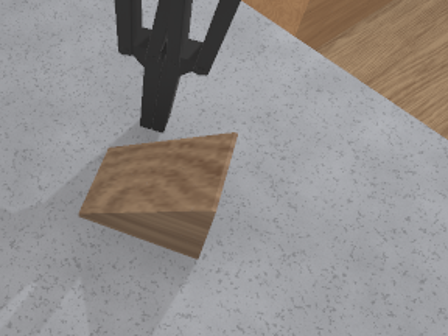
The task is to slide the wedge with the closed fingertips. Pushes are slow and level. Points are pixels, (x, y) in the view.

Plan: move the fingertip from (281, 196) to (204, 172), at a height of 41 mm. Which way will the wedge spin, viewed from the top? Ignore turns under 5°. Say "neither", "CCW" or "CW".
neither
